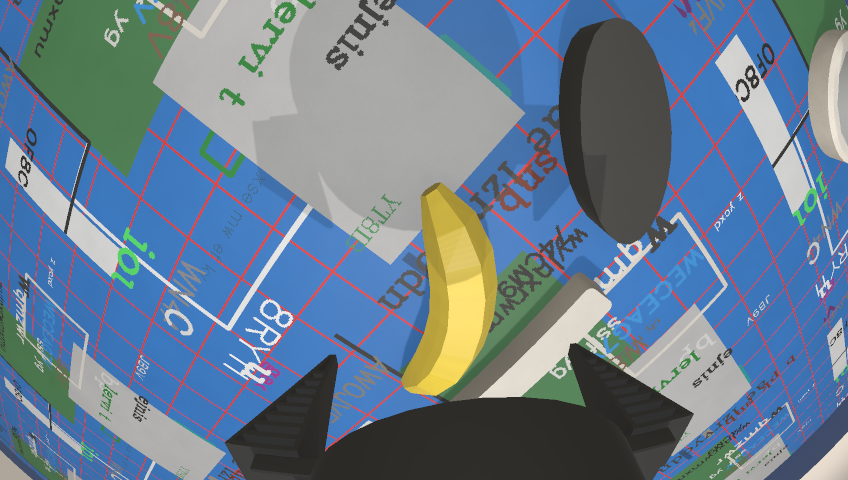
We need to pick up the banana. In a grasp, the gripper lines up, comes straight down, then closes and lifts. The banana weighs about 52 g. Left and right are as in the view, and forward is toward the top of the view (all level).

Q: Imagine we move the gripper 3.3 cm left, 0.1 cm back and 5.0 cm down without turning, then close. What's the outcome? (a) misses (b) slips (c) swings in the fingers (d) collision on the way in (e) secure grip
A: d

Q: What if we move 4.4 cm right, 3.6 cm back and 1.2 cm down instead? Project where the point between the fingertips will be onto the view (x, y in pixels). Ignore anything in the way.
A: [545, 396]

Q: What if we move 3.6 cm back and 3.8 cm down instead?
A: [446, 365]

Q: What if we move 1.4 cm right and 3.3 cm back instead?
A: [485, 416]
